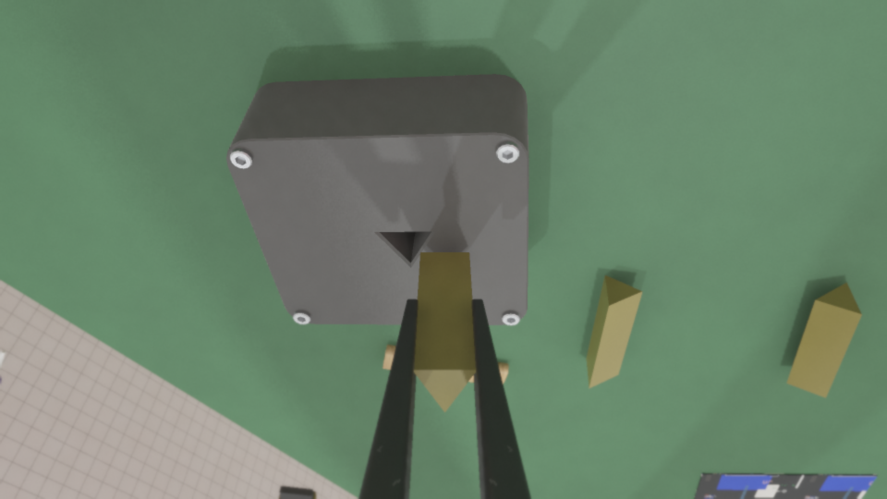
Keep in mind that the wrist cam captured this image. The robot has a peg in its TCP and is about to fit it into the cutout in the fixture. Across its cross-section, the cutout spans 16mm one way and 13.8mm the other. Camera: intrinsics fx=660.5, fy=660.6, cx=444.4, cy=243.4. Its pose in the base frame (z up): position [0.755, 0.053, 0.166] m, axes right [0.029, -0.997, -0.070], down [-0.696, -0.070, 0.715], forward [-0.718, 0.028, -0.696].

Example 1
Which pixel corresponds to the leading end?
(444, 264)
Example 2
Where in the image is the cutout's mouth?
(406, 244)
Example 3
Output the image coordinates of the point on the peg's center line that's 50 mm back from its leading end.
(444, 372)
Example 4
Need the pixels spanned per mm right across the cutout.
3.3
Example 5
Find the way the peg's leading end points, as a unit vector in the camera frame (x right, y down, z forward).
[0.00, -0.48, 0.87]
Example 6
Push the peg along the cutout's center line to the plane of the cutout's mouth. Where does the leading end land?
(445, 255)
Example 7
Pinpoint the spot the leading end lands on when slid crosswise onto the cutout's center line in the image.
(405, 253)
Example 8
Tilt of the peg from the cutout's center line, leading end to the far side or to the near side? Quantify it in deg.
far side, 17 degrees
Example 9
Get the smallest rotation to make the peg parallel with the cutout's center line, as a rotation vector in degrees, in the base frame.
[-3, -17, 0]
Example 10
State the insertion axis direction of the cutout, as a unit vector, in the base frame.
[0.00, 0.00, -1.00]
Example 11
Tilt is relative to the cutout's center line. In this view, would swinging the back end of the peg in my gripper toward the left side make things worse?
No
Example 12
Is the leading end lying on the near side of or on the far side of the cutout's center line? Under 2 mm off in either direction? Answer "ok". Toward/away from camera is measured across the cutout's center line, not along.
far side
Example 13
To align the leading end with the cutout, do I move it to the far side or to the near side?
near side
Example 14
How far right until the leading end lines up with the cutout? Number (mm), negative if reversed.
-12.2
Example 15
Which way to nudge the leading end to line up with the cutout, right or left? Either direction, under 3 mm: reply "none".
left
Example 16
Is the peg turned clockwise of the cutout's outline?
Yes.
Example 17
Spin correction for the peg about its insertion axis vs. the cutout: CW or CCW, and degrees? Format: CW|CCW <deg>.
CCW 4
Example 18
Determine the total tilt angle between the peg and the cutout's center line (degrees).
17 degrees
